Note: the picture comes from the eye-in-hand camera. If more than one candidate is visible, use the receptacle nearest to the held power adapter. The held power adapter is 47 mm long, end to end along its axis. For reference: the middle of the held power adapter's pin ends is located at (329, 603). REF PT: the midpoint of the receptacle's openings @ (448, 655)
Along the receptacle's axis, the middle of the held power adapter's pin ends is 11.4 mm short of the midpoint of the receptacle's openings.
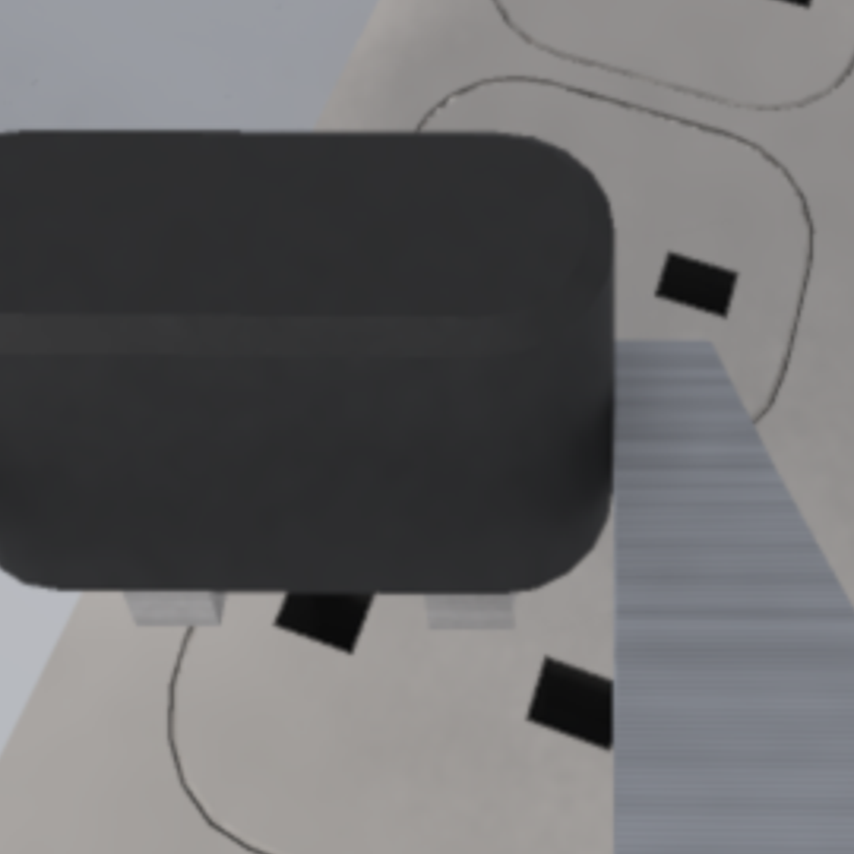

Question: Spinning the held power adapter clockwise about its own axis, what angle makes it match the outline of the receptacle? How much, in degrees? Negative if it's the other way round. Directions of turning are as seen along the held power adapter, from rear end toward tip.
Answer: 17
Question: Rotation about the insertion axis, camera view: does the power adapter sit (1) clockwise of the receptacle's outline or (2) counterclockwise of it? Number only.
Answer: 2
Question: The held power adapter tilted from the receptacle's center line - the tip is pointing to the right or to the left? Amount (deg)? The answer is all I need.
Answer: right, 1°
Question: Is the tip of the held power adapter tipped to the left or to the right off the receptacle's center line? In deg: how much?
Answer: right, 1°
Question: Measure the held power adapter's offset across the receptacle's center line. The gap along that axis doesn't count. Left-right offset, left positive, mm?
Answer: 8.5 mm
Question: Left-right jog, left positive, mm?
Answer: -8.5 mm
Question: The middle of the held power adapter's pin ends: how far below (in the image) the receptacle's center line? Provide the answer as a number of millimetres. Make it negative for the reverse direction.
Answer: -0.9
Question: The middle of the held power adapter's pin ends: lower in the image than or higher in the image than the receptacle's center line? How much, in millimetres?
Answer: higher, 0.9 mm
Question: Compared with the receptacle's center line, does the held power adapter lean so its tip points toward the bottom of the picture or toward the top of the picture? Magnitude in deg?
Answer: down, 10°
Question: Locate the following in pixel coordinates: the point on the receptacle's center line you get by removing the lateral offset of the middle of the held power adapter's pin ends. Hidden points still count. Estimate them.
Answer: (440, 617)
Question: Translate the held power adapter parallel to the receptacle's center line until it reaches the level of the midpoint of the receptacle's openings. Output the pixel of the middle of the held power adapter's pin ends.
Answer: (344, 641)
